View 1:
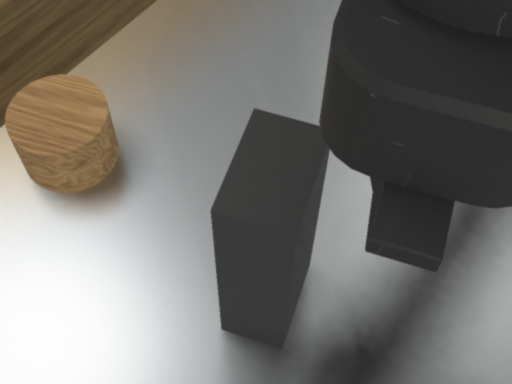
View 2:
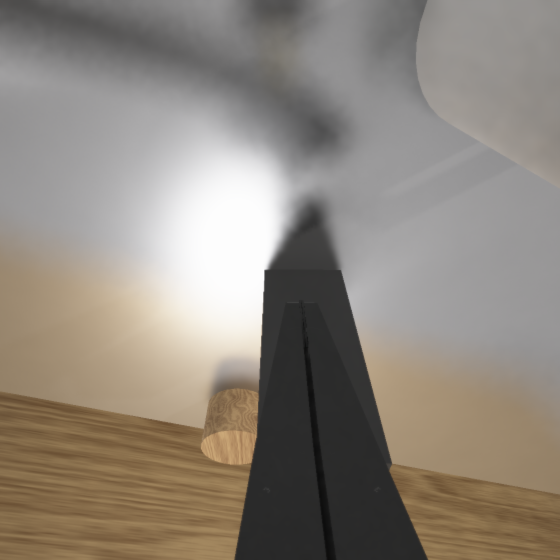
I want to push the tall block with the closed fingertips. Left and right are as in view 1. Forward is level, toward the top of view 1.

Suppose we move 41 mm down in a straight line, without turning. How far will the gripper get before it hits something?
All the way
